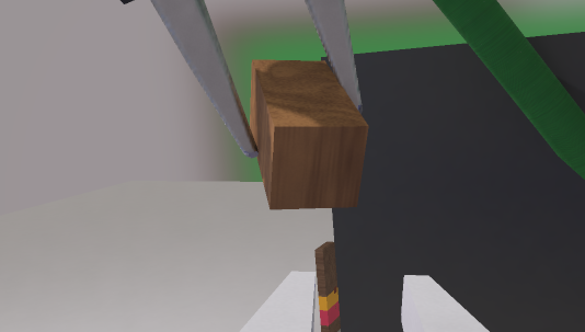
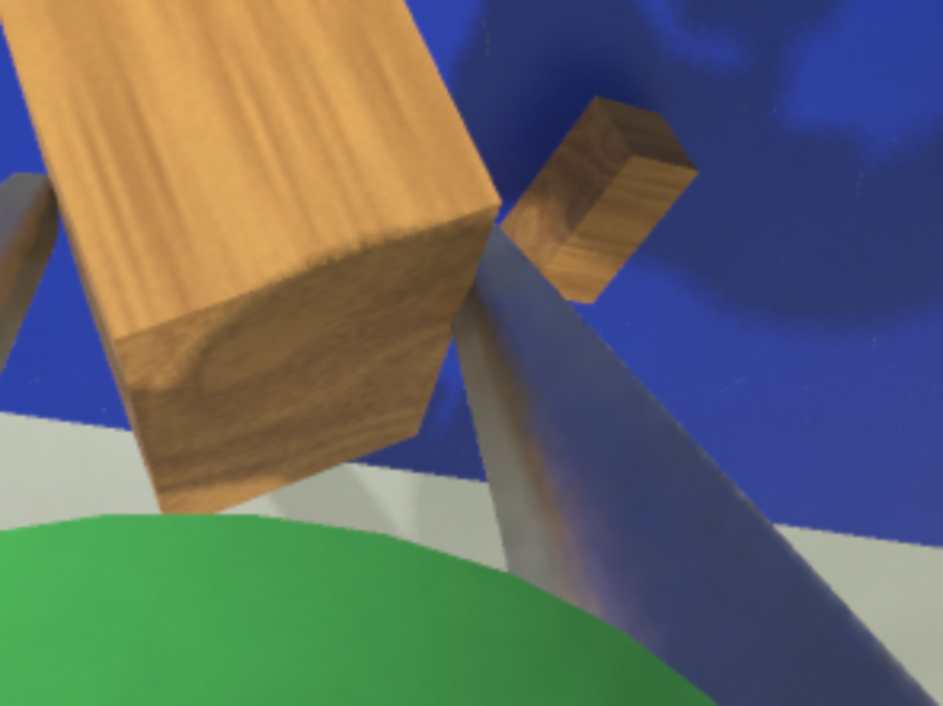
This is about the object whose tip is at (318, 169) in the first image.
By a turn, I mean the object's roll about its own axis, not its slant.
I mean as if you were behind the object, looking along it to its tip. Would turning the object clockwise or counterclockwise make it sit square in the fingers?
Clockwise
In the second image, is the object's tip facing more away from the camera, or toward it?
Away
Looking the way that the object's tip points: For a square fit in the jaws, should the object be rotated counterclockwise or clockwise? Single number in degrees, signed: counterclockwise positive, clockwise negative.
-25
